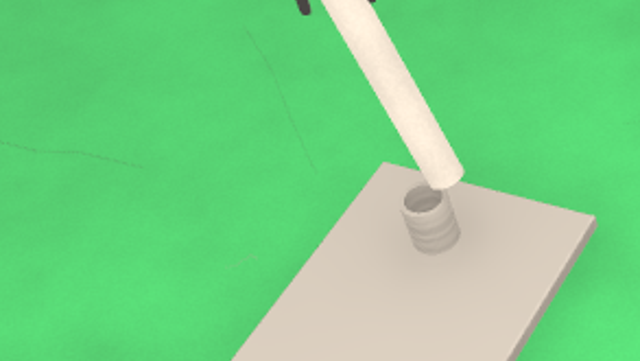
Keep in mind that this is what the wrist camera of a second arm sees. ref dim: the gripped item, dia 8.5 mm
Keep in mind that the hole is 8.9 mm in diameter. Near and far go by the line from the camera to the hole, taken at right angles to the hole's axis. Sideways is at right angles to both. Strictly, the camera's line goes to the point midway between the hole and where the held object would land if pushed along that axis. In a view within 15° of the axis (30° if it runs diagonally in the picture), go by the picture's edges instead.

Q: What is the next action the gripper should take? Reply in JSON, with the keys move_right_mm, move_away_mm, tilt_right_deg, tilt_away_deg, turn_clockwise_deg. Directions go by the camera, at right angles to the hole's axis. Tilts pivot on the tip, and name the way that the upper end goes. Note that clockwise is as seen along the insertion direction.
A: {"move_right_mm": -6.6, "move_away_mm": -2.7, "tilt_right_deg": 10, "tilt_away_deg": -14, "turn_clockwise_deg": 0}
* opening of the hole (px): (423, 198)
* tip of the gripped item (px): (446, 177)
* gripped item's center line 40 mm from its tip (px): (363, 33)
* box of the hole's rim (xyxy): [404, 184, 442, 212]
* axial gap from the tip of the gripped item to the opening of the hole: 1.4 mm
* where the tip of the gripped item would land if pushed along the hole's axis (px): (448, 182)
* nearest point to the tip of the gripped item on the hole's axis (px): (421, 194)
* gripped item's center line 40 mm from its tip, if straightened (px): (403, 44)
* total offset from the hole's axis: 7.1 mm
